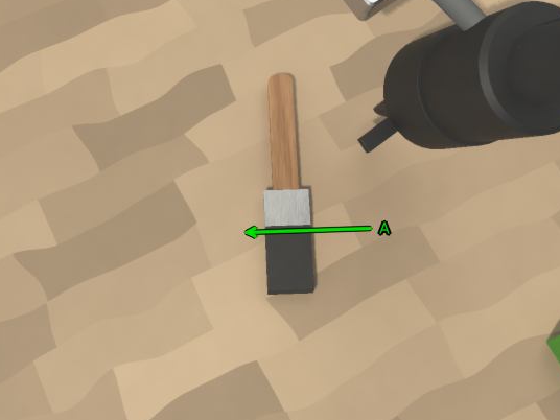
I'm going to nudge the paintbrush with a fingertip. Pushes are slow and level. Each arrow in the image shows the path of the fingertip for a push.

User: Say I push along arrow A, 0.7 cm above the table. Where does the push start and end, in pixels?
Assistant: From (370, 228) to (246, 232)

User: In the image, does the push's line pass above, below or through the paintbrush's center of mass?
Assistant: Below it

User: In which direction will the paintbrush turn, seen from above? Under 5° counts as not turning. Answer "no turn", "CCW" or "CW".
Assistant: CW
